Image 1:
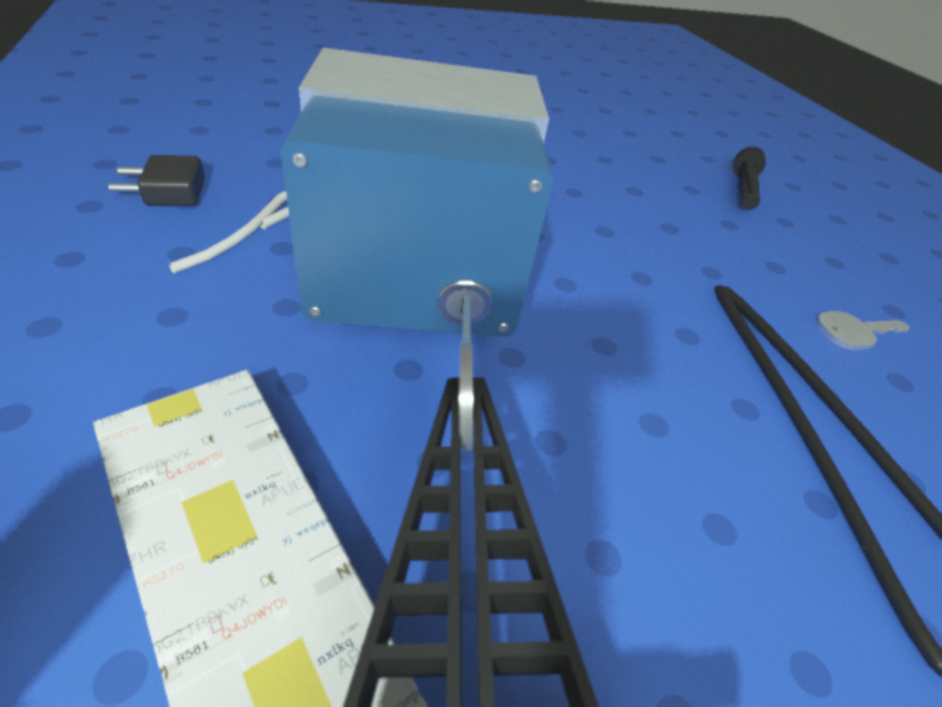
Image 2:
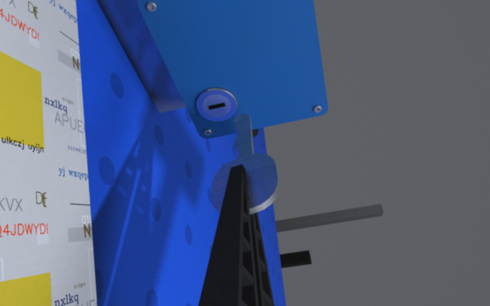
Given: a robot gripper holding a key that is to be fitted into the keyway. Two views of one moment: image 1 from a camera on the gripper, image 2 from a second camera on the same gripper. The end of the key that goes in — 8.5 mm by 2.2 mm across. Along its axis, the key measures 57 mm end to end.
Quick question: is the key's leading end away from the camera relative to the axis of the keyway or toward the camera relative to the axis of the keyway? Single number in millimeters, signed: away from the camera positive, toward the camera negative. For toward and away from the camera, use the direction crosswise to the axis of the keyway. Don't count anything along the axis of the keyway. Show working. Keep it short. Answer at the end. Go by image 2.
Image 2: tip at (241, 115), keyway at (216, 106)
Image 1: tip at (466, 299), keyway at (465, 305)
Let g be the gap along the axis, d the offset away from image 2's camera, and s the offset to the right in image 2
s ≈ 12.5 mm
In image 2 it looks 3.7 mm out along the axis: 0.62 g + 0.79 d - 0.04 s = 3.7
In image 1 it looks 0.6 mm across the axis (right is positive): 0.91 d + 0.42 s = 0.6
Solving: g = 13.3 mm, d = -5.1 mm
So: -5.1

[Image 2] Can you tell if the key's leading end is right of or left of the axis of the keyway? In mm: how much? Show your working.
Tip at (241, 115), keyway at (216, 106)
Gap along the axis ≈ 13.4 mm
Pushed straight in, it lands at (241, 98)
Its miss has a component of 24.8 px right
Scale that way ≈ 1.98 px/mm
Offset = 24.8 / 1.98 = 12.5 mm
So: 12.5 mm right

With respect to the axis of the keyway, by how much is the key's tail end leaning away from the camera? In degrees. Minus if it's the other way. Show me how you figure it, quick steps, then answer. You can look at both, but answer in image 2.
If it were straight, the key would be seen about 39° from end-on
It's seen about 38° from end-on
Its tail end leans 39 - 38 = 1° toward the camera, so its tip points away from the camera
So: -1

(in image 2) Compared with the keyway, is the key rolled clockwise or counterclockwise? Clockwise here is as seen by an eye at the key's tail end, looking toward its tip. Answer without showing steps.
Counterclockwise
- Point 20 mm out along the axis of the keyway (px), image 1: (465, 342)
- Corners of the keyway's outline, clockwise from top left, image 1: (463, 295), (470, 296), (467, 314), (460, 313)
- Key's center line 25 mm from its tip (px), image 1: (466, 350)
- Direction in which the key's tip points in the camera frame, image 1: [0.00, -0.69, 0.73]
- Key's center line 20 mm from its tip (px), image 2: (243, 144)
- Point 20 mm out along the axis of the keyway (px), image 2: (214, 132)
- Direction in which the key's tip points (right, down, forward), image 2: [-0.03, -0.69, 0.72]
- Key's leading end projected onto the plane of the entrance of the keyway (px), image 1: (466, 275)

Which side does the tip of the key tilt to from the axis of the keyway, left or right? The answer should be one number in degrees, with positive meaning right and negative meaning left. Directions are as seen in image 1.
1
